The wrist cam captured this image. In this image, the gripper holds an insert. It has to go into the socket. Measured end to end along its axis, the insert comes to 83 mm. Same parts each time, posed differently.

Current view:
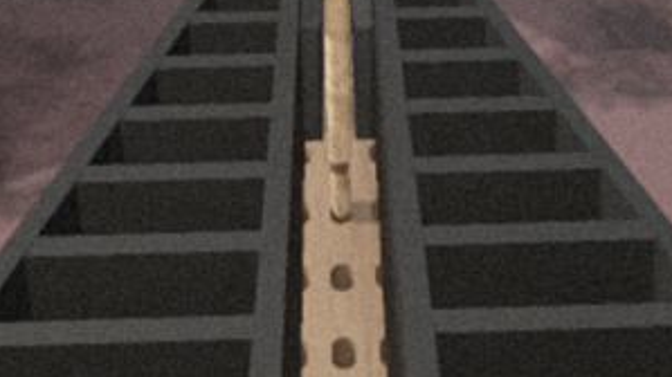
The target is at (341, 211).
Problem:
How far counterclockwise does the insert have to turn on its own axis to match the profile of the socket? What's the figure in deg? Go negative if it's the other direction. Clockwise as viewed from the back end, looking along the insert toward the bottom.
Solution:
0.0

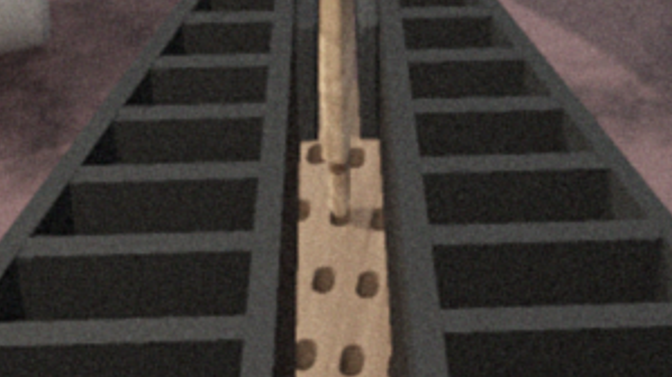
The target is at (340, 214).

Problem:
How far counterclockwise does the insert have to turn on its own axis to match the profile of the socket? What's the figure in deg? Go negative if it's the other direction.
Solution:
0.0

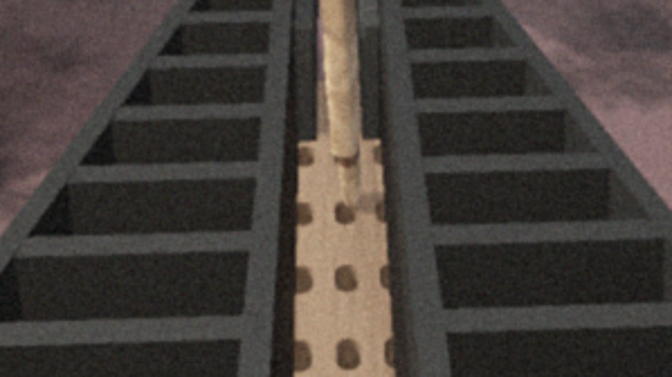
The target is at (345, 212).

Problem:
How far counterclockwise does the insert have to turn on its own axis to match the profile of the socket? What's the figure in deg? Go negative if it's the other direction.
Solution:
12.3

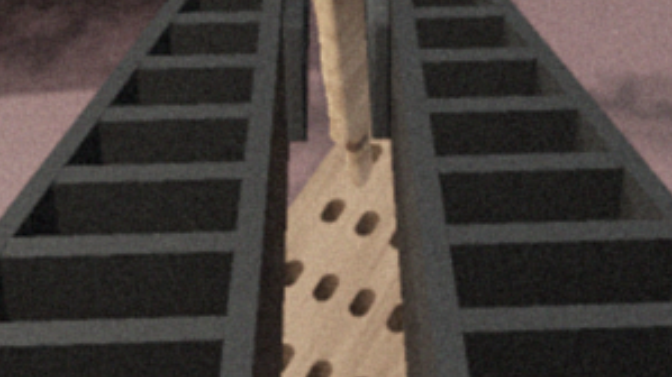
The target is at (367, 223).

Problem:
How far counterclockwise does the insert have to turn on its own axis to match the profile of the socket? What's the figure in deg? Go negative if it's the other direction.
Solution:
0.0
